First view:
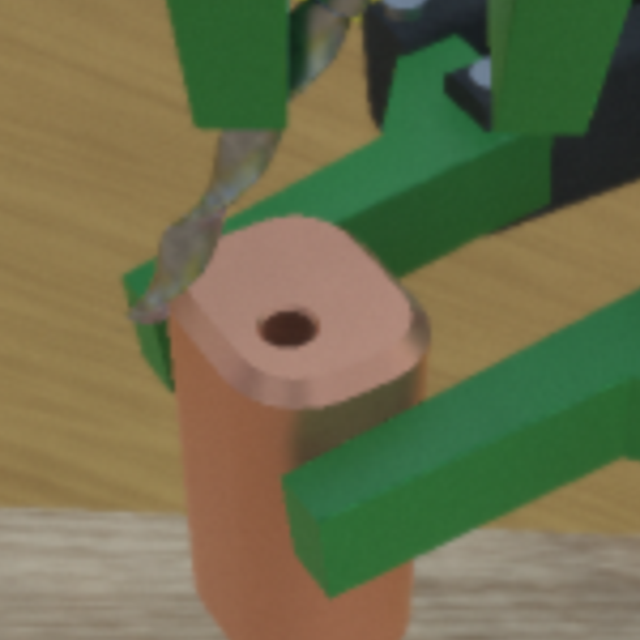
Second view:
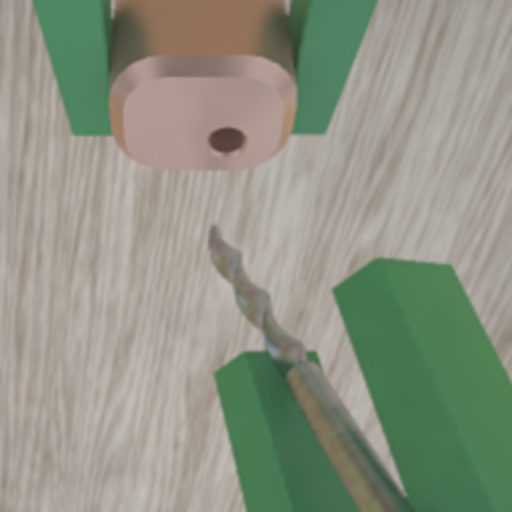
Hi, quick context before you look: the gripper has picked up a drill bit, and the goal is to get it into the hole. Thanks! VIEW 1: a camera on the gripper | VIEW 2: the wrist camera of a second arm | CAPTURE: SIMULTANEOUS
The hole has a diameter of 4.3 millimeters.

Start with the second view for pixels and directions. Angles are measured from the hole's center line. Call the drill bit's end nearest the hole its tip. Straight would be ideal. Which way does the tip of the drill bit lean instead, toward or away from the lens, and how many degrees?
Away from the lens, 23°
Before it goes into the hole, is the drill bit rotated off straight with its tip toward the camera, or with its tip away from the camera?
It's rotated with its tip away from the camera.
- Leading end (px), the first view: (146, 314)
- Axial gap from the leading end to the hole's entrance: 5 mm
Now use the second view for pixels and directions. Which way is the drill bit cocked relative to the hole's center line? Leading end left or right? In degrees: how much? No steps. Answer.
16° left
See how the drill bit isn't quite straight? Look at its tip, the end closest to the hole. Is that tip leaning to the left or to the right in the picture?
Left
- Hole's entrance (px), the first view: (288, 325)
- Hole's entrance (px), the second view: (226, 142)
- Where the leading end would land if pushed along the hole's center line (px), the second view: (213, 204)
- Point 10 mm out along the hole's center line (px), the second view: (230, 207)
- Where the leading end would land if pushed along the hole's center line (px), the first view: (152, 368)
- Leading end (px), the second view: (214, 237)
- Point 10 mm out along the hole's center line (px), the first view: (285, 224)
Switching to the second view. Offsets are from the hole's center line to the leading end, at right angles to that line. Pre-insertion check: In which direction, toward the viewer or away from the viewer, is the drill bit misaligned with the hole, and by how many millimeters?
Away from the viewer, 11 mm
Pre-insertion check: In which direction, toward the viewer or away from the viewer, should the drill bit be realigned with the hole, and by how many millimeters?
Toward the viewer, 11 mm
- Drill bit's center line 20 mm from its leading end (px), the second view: (268, 322)
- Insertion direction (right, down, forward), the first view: [-0.03, 0.64, 0.77]
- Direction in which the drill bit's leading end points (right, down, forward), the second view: [-0.27, -0.57, 0.78]
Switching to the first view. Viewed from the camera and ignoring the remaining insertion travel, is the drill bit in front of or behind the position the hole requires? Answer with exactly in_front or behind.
in_front
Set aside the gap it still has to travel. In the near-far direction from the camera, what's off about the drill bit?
It's too near the camera.
